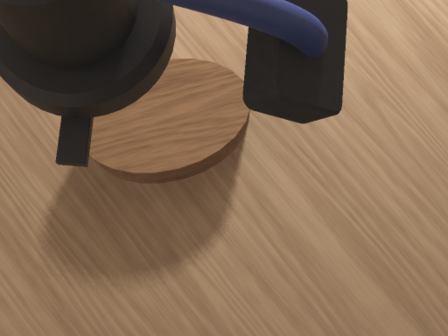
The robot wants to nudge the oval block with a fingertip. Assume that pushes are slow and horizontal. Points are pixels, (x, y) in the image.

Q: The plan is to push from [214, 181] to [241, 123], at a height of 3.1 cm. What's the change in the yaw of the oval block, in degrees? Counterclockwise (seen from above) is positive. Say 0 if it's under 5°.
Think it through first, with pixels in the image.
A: In the image, it goes mostly up.
The center of mass is at [167, 122].
The push's line passes right of the center of mass.
Pushing up, right of the center of mass, turns it counterclockwise.
Answer: 13
